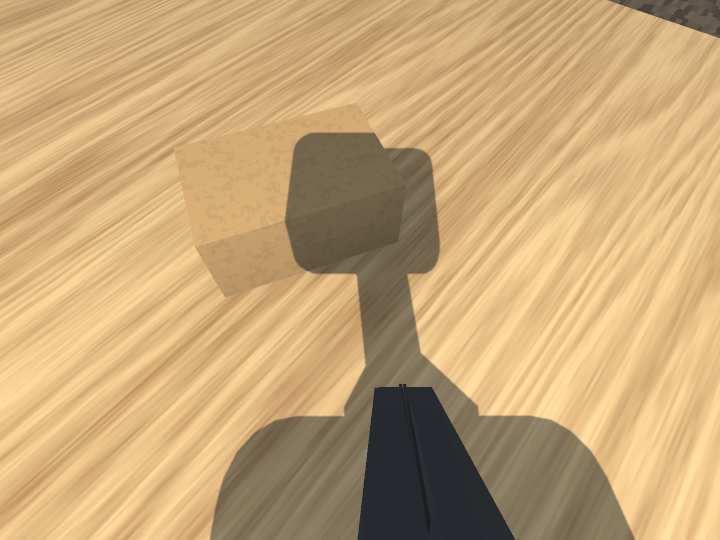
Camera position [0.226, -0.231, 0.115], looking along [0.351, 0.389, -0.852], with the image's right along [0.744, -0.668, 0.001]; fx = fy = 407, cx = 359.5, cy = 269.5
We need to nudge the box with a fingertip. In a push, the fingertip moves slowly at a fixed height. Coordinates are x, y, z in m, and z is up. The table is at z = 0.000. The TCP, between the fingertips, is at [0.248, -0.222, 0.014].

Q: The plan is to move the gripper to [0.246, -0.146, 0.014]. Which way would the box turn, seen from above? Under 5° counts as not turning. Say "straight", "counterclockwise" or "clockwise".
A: clockwise
